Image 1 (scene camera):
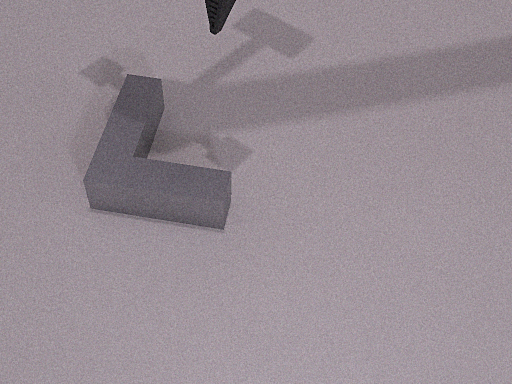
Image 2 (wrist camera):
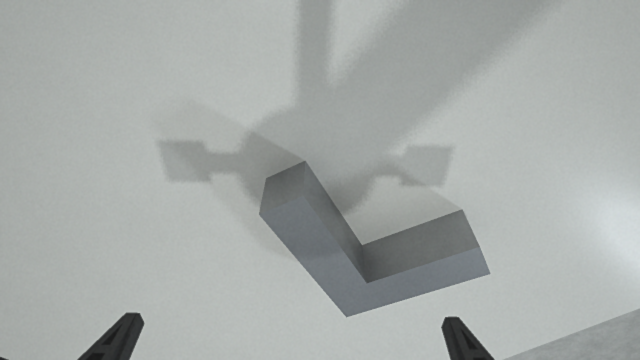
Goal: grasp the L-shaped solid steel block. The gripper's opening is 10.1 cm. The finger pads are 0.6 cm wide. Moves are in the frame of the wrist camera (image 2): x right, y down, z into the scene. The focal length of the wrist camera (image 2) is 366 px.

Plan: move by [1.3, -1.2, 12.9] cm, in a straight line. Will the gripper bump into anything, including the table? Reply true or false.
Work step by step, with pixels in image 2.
Path of the gripper's tip: [293, 319] to [325, 230]
Height above the table: 10.3 cm to -0.8 cm
After 9.9 cm, a finger hits the L-shaped solid steel block at [422, 265].
Answer: true

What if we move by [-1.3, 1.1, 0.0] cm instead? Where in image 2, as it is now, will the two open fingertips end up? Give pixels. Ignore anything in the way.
[102, 350] and [403, 354]

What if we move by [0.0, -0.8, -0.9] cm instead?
[128, 302] and [452, 307]

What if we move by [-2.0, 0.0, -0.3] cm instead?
[76, 321] and [385, 325]
